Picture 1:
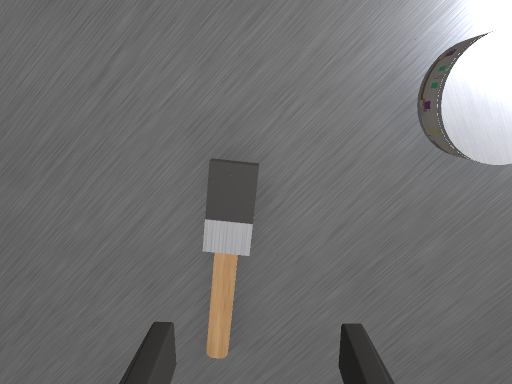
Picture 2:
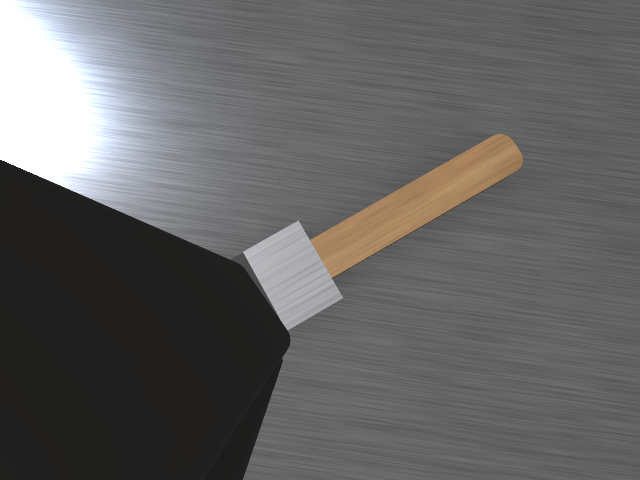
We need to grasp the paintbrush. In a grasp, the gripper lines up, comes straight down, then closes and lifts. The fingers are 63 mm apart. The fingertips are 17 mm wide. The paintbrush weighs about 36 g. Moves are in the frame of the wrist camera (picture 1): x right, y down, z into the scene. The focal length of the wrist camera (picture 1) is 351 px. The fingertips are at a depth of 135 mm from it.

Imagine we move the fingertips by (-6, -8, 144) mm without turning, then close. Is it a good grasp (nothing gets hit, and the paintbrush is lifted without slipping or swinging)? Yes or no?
No
